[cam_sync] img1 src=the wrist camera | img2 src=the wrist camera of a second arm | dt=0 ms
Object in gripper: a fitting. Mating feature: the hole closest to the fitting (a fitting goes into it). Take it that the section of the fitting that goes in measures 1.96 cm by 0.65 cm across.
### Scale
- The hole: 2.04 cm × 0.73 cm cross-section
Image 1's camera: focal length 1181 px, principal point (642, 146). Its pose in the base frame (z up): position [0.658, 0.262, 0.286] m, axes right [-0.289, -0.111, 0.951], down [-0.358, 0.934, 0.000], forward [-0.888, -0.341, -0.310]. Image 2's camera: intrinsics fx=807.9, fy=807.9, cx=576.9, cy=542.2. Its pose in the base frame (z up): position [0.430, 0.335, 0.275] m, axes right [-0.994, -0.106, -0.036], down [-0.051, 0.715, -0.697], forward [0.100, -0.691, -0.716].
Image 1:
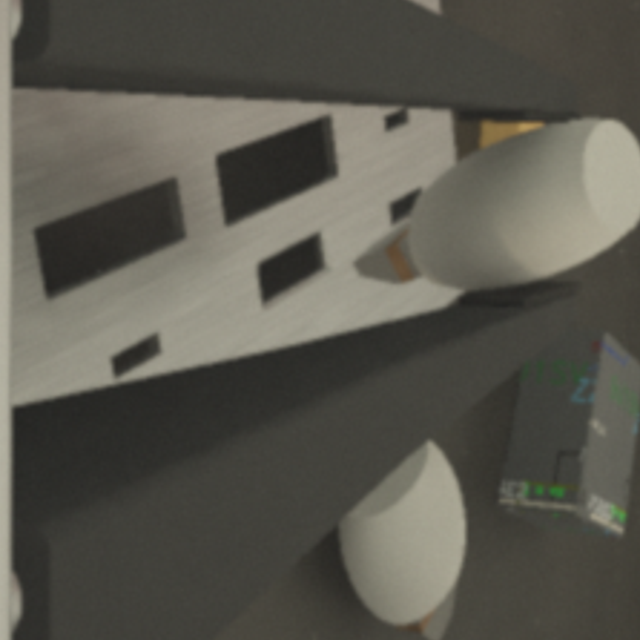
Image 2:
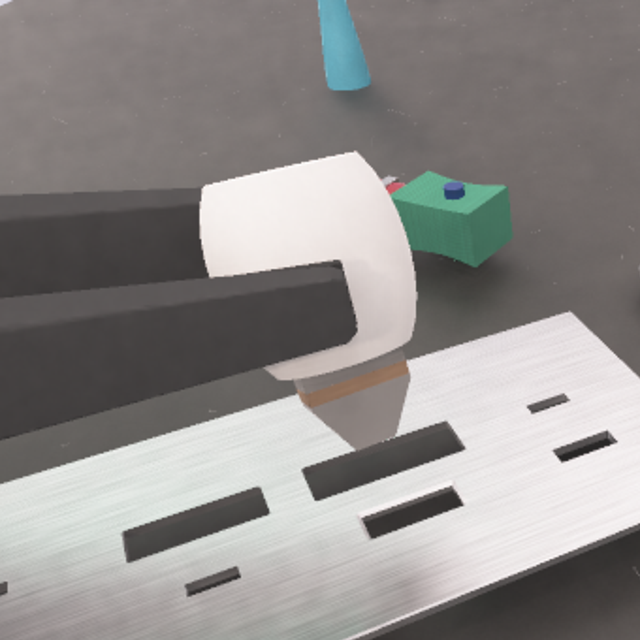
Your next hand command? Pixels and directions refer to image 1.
Swing the fitting's back end 17 deg toward the bottom of the picture and 7 deg away from the viewer, pivoting on its tip. Twist it 7 deg clockwise, as seen from its back end. Move the fitting 1.9 mm toward the bottom of the picture and 4.3 mm away from the viewer. Then guide it straight in.
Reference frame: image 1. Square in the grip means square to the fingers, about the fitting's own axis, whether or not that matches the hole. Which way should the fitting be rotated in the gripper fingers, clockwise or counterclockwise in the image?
Clockwise
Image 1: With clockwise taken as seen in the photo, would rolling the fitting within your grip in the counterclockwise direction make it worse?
Yes
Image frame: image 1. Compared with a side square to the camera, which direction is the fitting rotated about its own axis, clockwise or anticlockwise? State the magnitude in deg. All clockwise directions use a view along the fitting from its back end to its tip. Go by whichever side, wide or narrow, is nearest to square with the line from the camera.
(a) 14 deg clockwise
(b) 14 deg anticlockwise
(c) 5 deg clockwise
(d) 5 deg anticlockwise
b
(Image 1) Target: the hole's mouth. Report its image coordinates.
(295, 267)
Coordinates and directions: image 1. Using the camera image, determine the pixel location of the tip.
(366, 259)
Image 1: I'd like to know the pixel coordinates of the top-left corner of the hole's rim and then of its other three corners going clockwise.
(258, 265), (324, 231), (329, 268), (264, 306)
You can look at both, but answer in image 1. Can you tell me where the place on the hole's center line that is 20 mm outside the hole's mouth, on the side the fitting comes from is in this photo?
(394, 271)
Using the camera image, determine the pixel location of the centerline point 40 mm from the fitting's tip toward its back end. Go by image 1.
(566, 191)
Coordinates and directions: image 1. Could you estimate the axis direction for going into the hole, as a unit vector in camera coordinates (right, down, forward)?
[-0.95, 0.00, 0.31]
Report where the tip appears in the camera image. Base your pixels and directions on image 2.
(374, 441)
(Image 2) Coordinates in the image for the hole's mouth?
(412, 508)
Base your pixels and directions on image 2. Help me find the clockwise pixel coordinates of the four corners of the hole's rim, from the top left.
(360, 515), (451, 482), (464, 502), (370, 537)
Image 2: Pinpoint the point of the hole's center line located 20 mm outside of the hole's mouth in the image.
(393, 432)
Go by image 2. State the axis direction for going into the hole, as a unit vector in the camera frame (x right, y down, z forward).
[0.04, 0.70, 0.72]
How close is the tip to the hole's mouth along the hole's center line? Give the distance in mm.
16.9 mm
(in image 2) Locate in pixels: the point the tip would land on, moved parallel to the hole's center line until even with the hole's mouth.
(391, 505)
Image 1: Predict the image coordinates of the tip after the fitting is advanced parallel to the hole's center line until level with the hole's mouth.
(282, 256)
